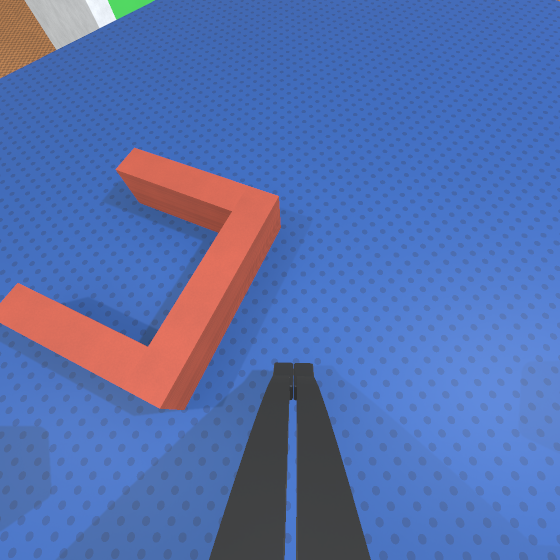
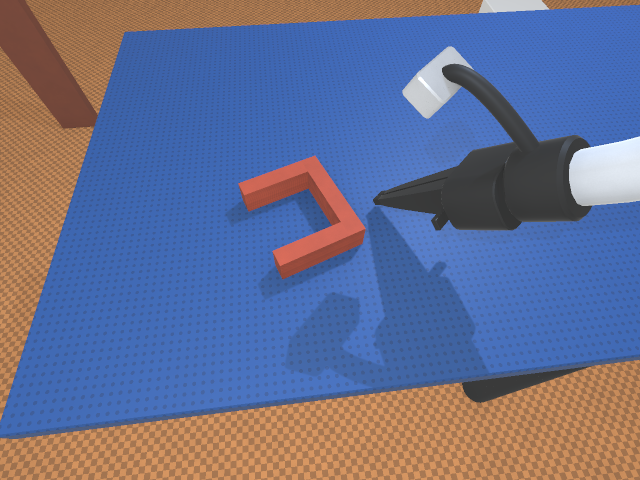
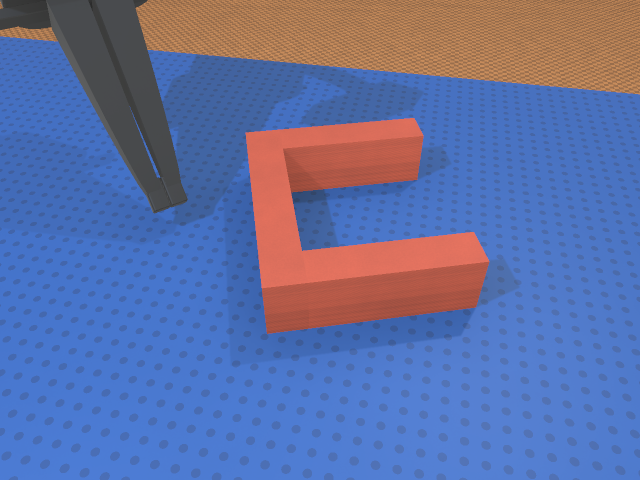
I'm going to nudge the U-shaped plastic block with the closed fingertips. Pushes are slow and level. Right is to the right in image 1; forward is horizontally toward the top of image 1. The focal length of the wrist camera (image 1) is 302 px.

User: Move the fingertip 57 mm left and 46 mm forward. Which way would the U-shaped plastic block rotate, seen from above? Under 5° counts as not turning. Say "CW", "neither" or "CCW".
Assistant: neither

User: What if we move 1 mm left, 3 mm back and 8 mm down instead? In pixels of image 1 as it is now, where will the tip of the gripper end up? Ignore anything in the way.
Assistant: (290, 376)
